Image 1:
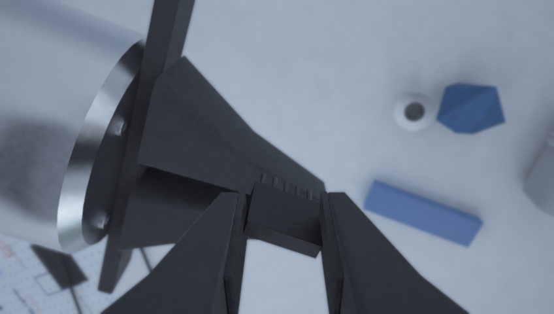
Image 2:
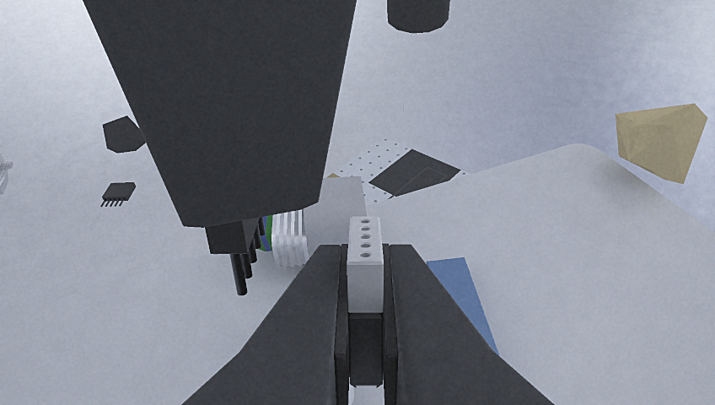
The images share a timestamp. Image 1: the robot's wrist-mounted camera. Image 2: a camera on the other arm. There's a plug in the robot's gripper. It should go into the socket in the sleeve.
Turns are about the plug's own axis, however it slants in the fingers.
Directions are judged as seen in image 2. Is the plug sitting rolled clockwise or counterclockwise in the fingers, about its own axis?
clockwise
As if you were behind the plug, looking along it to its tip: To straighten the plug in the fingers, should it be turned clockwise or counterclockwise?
counterclockwise
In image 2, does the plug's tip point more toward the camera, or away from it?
away
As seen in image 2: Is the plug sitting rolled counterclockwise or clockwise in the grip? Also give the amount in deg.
21 deg clockwise
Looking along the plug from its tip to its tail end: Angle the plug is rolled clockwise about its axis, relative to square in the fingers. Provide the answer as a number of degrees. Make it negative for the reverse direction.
-21
